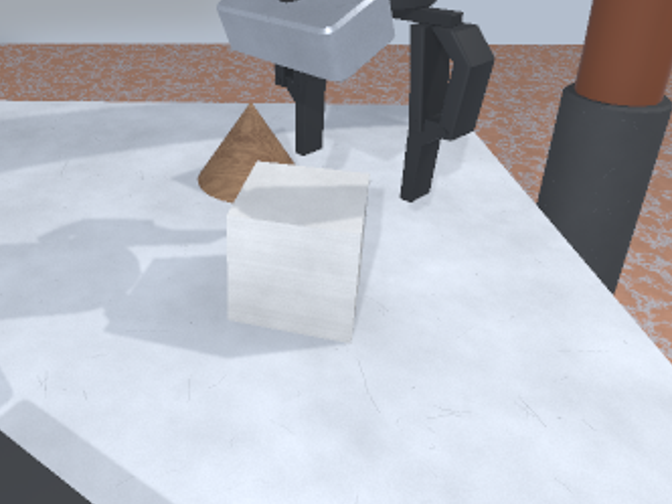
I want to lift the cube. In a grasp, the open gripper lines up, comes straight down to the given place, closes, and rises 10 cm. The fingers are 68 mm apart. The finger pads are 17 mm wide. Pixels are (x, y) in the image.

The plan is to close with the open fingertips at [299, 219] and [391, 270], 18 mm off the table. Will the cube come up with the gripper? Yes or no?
No
